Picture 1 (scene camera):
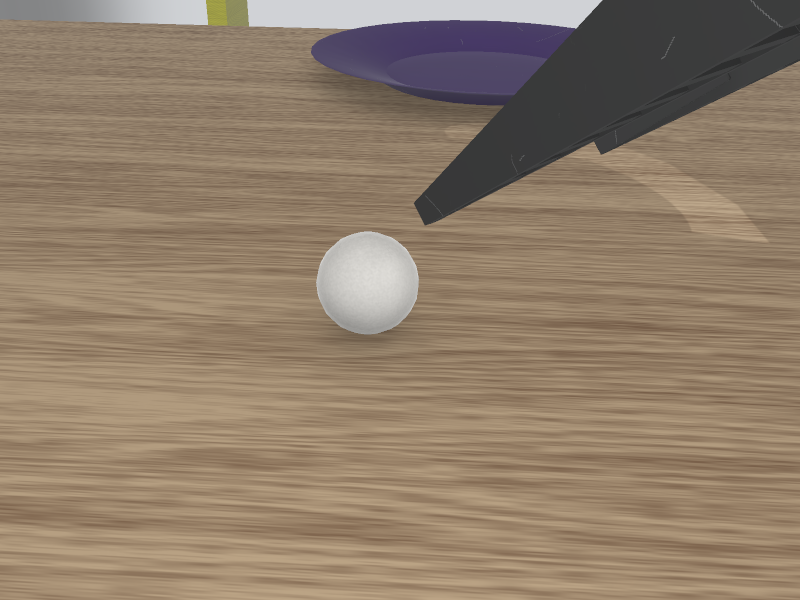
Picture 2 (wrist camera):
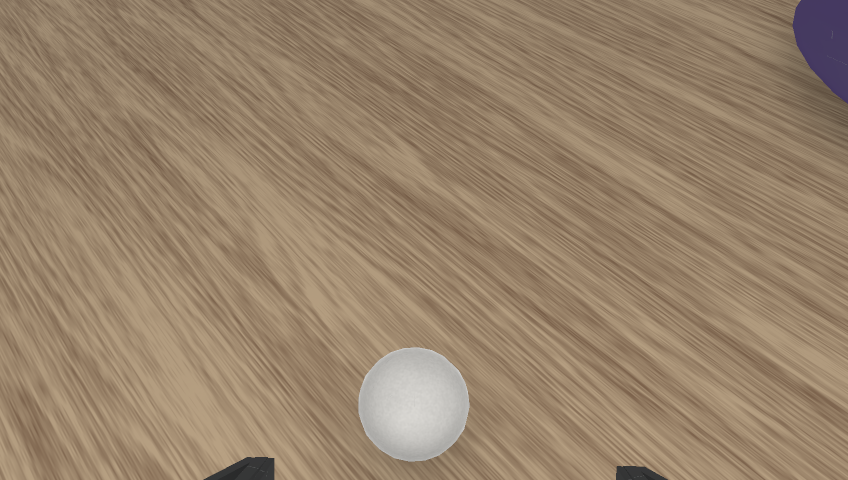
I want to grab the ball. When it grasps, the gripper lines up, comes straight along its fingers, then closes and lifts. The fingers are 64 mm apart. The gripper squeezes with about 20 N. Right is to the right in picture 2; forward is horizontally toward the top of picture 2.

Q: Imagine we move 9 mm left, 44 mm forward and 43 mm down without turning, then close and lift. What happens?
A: It's held firmly, and lifts cleanly.
